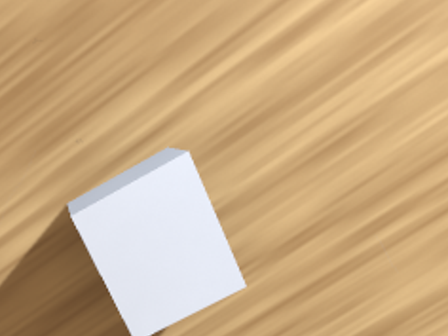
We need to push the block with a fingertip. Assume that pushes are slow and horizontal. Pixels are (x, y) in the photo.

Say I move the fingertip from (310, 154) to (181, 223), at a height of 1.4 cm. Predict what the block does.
It slides along with almost no turn.
